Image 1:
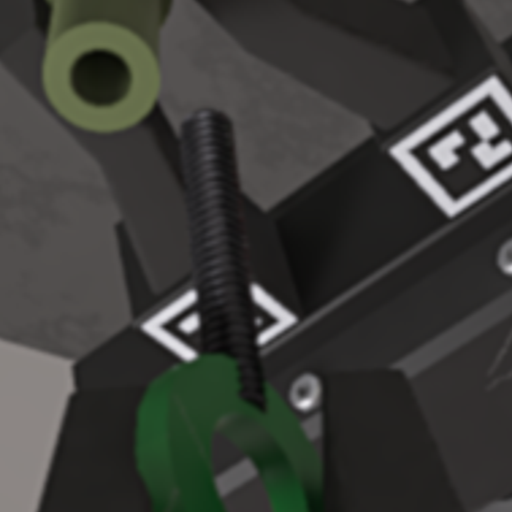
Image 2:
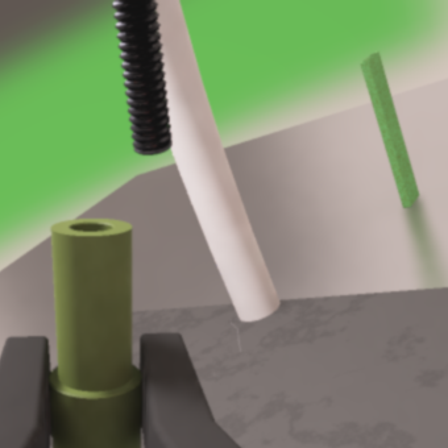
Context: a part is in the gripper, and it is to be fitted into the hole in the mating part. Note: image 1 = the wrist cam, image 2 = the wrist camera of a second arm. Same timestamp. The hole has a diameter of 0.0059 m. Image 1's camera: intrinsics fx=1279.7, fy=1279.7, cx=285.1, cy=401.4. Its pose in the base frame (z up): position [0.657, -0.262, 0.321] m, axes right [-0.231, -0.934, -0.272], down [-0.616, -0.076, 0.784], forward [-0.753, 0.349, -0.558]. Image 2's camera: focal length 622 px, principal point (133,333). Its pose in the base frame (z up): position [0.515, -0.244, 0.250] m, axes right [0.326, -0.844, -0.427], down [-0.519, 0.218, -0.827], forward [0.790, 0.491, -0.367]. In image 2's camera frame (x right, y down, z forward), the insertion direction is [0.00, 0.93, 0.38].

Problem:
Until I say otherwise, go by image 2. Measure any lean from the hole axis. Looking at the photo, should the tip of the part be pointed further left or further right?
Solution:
It should be pointed further left.

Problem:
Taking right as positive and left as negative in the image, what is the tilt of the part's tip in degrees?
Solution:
8°

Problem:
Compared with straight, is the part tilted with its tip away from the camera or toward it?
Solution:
It's tilted with its tip away from the camera.

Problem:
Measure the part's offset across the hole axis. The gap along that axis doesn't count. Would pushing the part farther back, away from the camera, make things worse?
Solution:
No

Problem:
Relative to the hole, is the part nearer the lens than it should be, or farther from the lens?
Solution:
Nearer

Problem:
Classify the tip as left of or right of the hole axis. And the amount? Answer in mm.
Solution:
right, 8 mm
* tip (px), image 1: (206,127)
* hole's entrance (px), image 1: (101,78)
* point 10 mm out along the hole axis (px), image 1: (97,126)
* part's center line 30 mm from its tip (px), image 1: (236,407)
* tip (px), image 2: (153,147)
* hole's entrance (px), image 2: (91,226)
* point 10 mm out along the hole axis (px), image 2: (89,150)
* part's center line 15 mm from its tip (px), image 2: (136,13)
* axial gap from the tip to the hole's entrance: 11 mm
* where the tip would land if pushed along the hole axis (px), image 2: (152,235)
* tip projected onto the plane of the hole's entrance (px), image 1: (203,75)
